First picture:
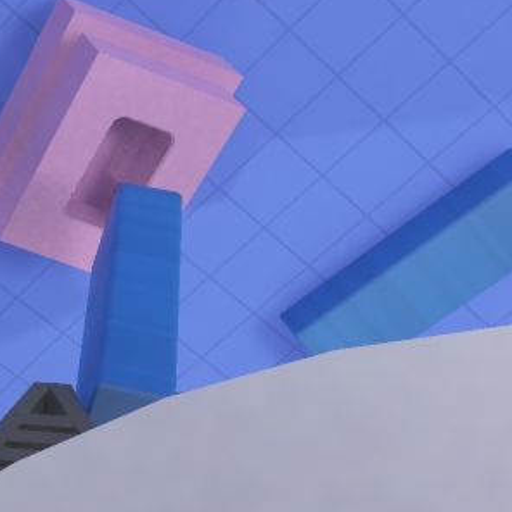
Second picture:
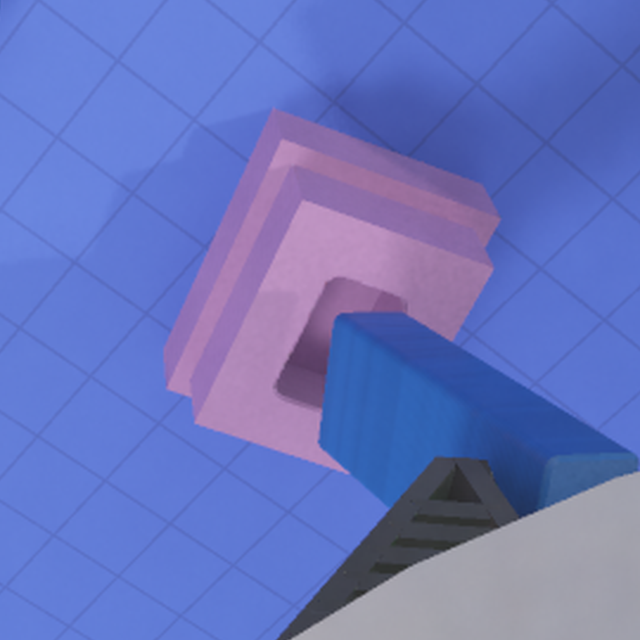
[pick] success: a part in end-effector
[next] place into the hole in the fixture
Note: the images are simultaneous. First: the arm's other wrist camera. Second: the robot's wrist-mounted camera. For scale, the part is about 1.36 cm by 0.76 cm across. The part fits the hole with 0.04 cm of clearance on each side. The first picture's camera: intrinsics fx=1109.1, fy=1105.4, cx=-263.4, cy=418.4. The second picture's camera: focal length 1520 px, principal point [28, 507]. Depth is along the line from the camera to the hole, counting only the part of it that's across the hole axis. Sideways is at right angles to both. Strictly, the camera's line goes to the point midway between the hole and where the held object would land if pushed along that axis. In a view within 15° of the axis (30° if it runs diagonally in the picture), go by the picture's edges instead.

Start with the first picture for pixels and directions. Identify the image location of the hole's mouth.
[118, 177]
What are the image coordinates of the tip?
[135, 233]
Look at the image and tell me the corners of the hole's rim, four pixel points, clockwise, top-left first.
[117, 114], [176, 137], [118, 235], [61, 215]
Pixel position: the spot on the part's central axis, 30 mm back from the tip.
[121, 391]
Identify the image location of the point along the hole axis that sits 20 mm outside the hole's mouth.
[161, 241]
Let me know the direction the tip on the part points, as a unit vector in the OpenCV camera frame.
[0.29, -0.67, 0.69]
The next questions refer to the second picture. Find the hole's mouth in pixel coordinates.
[339, 348]
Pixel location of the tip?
[361, 380]
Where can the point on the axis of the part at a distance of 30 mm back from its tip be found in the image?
[525, 502]
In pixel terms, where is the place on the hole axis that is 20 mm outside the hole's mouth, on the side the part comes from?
[368, 451]
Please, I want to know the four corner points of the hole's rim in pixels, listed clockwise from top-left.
[332, 274], [409, 301], [345, 418], [271, 393]
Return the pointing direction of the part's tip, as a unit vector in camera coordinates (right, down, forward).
[-0.22, -0.39, 0.89]
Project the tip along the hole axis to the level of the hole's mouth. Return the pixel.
[344, 324]
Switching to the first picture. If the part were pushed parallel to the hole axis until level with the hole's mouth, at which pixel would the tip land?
[112, 196]
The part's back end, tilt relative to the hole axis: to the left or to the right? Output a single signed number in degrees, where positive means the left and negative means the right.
15
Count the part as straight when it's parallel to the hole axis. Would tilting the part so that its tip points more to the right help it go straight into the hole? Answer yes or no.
no
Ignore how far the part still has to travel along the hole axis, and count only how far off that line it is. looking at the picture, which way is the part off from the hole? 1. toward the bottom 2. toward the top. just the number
1
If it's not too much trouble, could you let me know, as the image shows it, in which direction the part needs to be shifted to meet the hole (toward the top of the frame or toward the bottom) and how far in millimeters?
Toward the top of the frame, 2.7 mm
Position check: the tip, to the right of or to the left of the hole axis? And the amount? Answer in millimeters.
left, 0.2 mm
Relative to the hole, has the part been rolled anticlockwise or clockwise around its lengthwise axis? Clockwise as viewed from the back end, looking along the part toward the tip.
anticlockwise
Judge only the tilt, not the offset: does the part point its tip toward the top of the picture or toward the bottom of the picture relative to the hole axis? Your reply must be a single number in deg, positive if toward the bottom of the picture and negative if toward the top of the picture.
-10
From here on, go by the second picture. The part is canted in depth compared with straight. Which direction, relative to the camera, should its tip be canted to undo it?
Toward the camera
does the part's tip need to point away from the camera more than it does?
no
